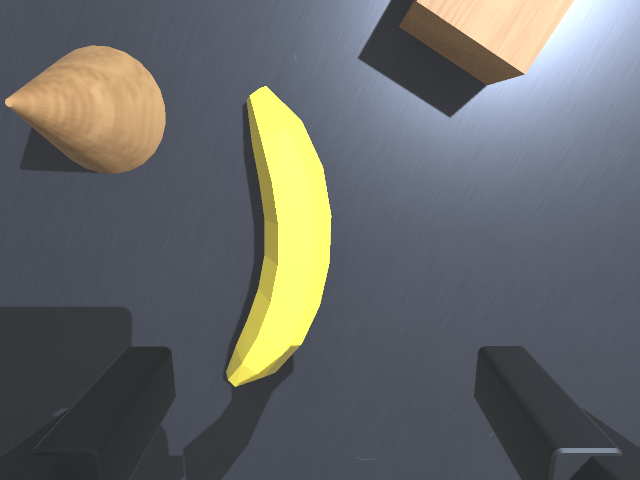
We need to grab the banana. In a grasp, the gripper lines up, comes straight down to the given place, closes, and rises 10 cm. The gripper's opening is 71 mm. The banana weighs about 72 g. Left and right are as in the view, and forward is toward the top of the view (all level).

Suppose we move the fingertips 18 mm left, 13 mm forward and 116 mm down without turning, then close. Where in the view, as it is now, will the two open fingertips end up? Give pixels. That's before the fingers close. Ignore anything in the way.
[214, 221] and [358, 221]

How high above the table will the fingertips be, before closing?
6 mm

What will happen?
It's held firmly, and lifts cleanly.

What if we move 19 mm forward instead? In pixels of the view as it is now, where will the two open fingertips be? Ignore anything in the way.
[167, 297] and [482, 297]

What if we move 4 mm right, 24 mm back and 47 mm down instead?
[236, 363] and [436, 363]
